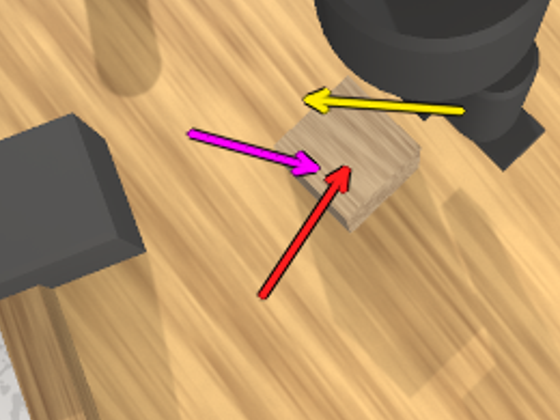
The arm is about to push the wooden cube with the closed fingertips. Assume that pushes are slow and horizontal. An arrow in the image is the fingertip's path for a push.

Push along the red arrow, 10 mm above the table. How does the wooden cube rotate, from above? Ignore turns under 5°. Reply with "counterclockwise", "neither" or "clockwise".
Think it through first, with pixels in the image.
The push goes from [262, 295] to [345, 170].
In the image, it goes mostly up.
The center of mass is at [349, 157]. Projected to the push's height, it's at [350, 162].
The push's line passes through the center of mass.
Pushing up, through the center of mass, slides it with almost no turn.
Answer: neither
